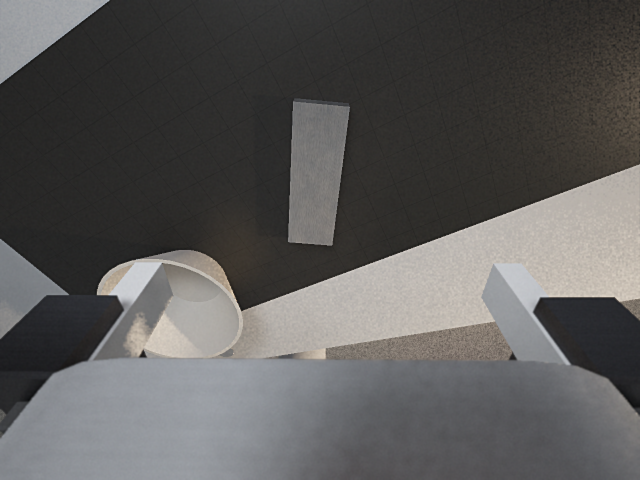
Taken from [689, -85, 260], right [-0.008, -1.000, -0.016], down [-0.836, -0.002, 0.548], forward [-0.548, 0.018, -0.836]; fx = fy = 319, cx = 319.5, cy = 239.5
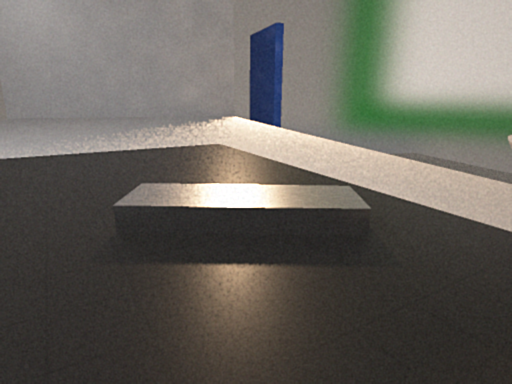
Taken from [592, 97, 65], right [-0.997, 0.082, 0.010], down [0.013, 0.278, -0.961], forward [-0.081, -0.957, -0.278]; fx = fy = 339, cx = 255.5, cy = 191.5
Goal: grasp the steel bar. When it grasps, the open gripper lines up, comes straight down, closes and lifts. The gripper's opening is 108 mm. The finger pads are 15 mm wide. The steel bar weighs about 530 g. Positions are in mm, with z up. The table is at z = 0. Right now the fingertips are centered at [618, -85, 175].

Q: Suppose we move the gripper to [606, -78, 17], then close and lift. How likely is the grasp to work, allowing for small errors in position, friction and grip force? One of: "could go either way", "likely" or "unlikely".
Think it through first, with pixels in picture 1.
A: Open fingertips: [248, 158] and [387, 157]
Their height above the table: 17 mm
Way in: clear.
Between the pads: nothing. They close 4 mm short of it.
Answer: unlikely
